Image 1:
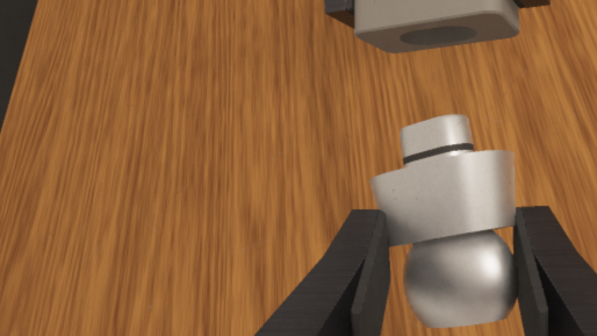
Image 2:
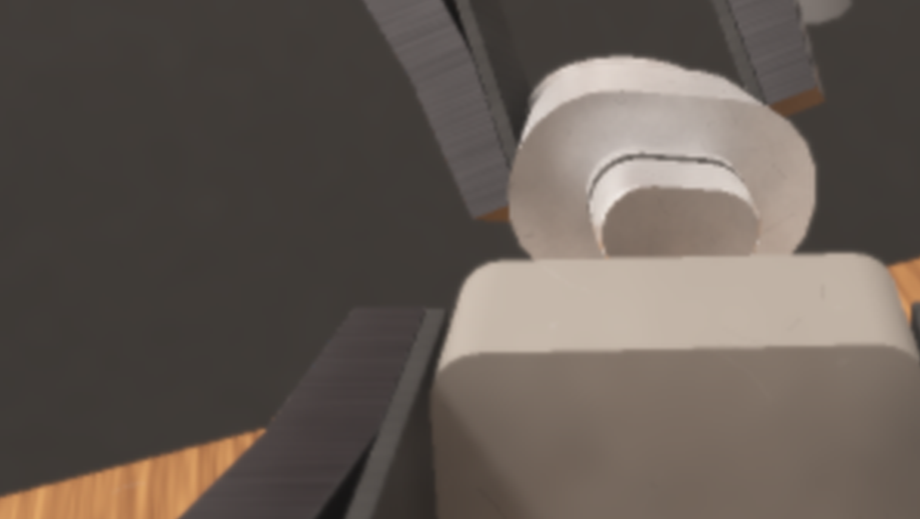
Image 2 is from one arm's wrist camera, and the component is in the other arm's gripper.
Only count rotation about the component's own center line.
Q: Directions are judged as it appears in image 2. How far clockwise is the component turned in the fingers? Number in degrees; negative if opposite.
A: 30.3
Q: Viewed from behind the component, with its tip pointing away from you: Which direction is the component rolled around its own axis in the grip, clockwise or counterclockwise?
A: counterclockwise
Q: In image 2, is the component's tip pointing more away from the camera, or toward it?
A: toward
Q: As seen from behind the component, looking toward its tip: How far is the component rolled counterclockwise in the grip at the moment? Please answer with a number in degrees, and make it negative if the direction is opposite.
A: 30.3
